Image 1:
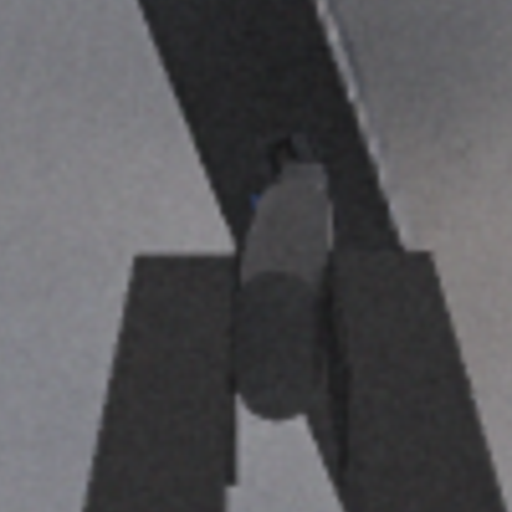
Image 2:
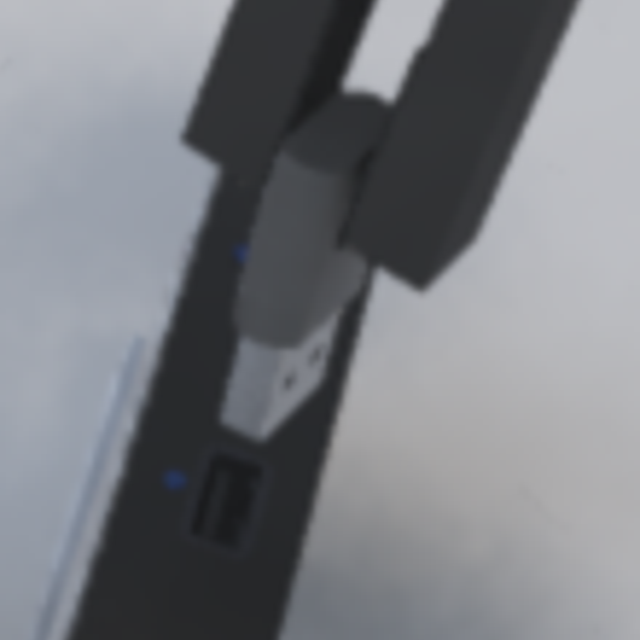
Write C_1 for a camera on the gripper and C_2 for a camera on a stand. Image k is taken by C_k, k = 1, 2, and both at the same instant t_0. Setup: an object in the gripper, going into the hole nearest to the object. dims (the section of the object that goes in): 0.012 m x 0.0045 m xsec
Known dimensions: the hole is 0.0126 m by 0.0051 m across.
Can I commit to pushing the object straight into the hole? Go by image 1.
No. Swing the object's tail end 6° to the right, pivoting on its tip. Turn it 20° anticlockwise, as seen from its tail end. Move the object 1.3 mm away from the viewer. Then push it straight in.
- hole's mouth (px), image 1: (301, 185)
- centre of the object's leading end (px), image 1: (304, 213)
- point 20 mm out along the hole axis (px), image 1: (307, 253)
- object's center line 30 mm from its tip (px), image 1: (278, 336)
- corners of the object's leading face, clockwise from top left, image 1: (284, 161), (325, 162), (323, 264), (283, 263)
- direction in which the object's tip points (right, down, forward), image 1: [0.11, -0.22, 0.97]
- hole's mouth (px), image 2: (226, 500)
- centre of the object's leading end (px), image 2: (270, 402)
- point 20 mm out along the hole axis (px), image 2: (288, 350)
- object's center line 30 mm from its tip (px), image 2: (337, 151)
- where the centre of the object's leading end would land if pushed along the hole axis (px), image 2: (232, 493)
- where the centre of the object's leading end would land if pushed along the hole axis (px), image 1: (300, 175)
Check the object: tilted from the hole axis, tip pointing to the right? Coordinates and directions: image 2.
yes
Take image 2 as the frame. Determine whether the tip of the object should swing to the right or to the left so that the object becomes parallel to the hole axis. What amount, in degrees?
left, 6°
